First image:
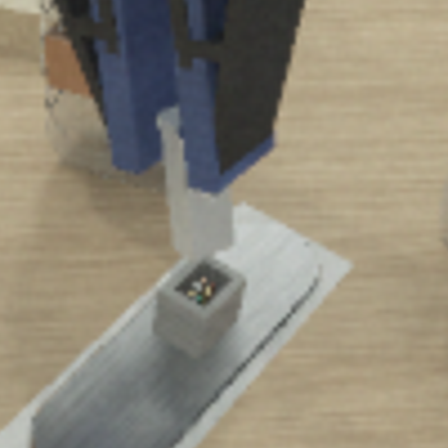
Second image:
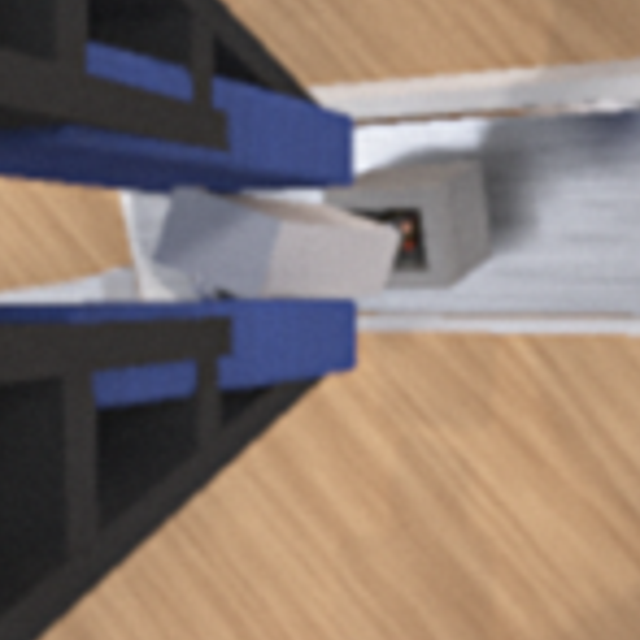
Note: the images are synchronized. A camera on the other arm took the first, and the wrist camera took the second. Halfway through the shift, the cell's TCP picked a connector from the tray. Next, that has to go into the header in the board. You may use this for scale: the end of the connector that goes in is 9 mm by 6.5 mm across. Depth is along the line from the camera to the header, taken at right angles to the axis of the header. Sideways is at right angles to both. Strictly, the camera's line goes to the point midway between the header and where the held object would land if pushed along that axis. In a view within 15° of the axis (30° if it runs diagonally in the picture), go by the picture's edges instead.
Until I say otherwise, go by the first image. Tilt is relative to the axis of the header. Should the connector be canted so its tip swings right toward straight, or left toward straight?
Left
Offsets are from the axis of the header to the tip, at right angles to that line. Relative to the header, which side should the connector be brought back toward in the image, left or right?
Right
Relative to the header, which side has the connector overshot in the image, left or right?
Left
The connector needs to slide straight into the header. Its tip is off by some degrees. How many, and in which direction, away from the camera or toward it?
12 degrees, toward the camera.
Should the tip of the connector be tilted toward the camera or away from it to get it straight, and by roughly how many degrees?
Away from the camera, 12°
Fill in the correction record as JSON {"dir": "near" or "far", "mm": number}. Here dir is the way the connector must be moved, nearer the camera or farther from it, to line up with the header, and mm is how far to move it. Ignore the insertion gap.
{"dir": "near", "mm": 1.2}
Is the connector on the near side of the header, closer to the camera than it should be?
No
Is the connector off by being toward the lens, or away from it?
Away from the lens, 1.2 mm.
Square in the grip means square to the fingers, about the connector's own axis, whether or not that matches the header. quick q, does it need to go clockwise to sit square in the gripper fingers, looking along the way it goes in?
no
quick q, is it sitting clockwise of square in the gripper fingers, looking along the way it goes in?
yes
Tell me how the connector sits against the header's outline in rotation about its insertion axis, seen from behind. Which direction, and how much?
Clockwise, 20 degrees
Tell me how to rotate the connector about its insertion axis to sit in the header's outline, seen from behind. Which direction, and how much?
Counterclockwise, 20 degrees
